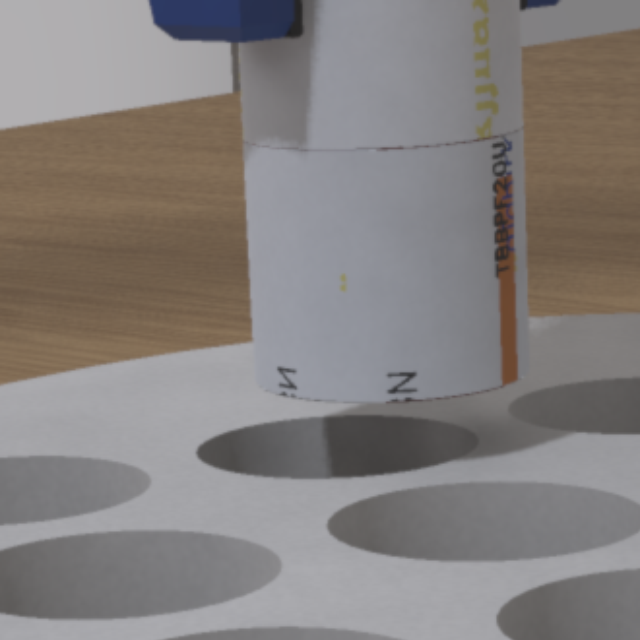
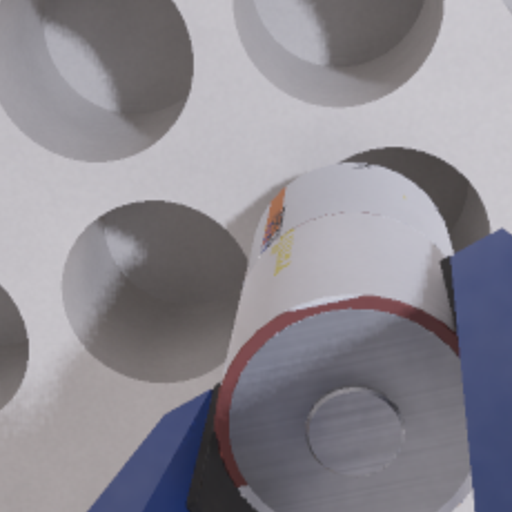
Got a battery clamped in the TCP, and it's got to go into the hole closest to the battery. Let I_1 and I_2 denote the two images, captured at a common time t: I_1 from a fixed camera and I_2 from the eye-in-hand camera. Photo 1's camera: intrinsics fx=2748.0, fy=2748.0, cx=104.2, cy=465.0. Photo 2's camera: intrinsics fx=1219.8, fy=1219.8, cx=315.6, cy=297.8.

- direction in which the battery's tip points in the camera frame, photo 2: [0.02, -0.34, 0.94]
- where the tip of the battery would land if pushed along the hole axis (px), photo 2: (351, 244)
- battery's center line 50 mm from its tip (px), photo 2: (354, 428)
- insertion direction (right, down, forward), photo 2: [0.02, -0.34, 0.94]
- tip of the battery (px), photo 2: (351, 258)
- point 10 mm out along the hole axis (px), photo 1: (332, 342)
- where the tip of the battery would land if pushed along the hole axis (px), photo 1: (394, 440)
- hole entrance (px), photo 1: (336, 445)
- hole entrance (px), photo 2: (391, 244)
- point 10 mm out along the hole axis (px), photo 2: (394, 267)
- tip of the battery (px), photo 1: (391, 377)
